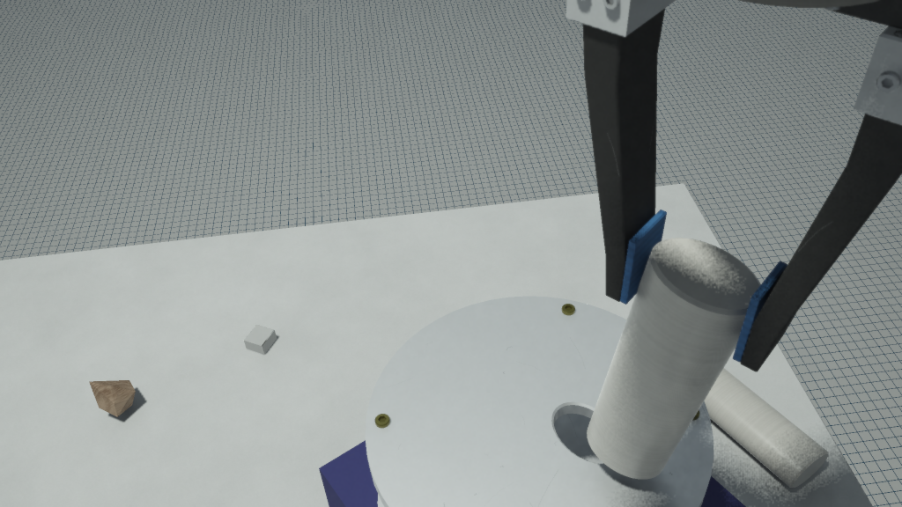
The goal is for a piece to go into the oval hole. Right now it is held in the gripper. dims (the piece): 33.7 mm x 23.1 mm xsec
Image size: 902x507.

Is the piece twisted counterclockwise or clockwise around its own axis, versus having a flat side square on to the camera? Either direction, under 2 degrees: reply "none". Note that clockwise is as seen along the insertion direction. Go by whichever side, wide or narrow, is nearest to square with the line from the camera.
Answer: Clockwise
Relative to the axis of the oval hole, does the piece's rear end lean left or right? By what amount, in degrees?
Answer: 6 degrees right
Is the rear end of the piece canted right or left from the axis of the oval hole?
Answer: Right
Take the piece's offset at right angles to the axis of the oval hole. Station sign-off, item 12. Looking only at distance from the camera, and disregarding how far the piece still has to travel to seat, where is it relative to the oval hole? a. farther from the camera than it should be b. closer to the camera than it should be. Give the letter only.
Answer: b
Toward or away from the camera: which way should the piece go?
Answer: Away from the camera
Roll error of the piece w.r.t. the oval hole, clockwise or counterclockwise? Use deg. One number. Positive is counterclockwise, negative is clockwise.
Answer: 18
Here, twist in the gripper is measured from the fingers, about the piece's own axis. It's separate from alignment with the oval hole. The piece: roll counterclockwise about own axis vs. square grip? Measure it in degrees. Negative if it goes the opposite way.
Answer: 4
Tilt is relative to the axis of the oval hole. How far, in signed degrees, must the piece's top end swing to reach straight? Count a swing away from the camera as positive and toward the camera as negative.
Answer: +10°
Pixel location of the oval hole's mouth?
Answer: [586, 431]
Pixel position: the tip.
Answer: [624, 448]
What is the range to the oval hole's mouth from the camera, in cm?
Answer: 36.1 cm
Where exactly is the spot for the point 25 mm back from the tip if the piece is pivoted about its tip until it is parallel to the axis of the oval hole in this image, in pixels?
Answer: [631, 411]
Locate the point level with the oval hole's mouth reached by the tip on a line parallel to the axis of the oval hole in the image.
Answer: [621, 466]
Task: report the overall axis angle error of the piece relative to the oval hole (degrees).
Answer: 11
